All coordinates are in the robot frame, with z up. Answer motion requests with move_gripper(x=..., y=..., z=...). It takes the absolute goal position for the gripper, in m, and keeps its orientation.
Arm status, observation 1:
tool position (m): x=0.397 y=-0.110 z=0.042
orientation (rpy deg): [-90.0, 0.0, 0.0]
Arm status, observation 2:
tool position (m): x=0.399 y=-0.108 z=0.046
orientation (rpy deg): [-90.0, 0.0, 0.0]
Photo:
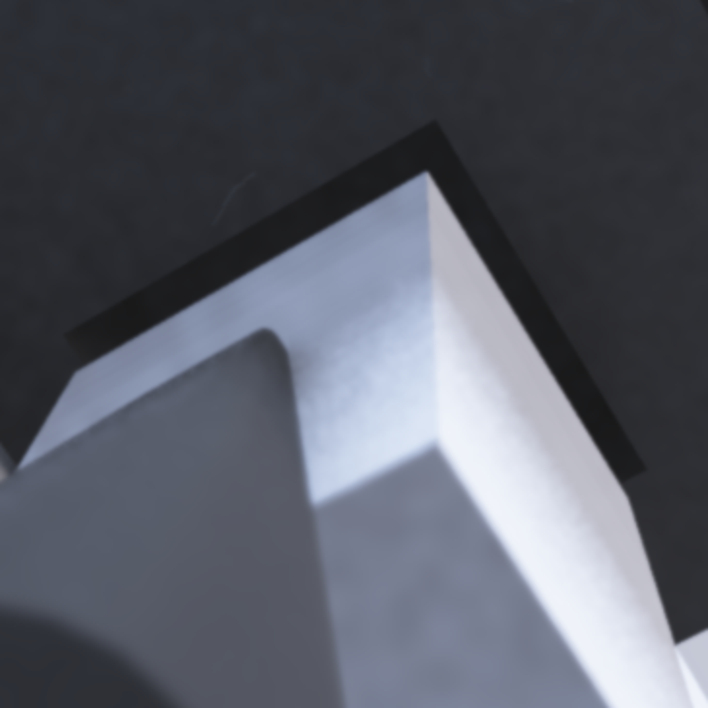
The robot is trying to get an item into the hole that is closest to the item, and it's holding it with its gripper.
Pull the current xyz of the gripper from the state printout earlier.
x=0.399 y=-0.108 z=0.046
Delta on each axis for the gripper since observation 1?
x=0.002 y=0.002 z=0.004
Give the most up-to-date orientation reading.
[-90.0, 0.0, 0.0]
